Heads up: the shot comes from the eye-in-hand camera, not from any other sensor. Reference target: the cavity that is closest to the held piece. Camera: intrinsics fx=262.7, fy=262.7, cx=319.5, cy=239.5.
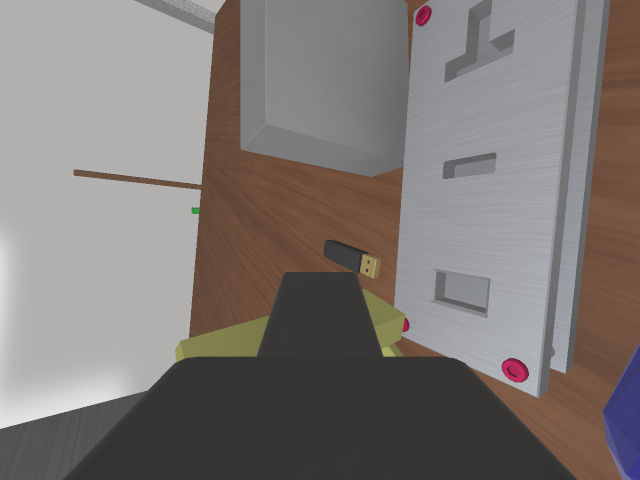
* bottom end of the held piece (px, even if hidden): (383, 311)
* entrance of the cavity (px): (457, 291)
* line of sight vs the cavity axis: 29.2°
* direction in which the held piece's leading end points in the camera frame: [0.82, -0.10, 0.56]
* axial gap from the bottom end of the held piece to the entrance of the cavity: 34.5 mm
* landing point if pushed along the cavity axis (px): (452, 297)
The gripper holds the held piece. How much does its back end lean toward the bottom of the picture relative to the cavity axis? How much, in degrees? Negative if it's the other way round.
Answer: 6.1
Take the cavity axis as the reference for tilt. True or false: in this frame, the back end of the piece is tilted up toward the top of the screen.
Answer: False
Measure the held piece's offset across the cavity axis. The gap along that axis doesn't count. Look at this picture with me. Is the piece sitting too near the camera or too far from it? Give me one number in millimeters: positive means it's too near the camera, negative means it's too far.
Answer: -2.3 mm
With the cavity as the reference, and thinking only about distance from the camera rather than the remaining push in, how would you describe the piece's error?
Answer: Further from the camera than the target
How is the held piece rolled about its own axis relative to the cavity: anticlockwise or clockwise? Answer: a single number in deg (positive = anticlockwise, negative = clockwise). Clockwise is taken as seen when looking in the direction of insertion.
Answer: -12.8
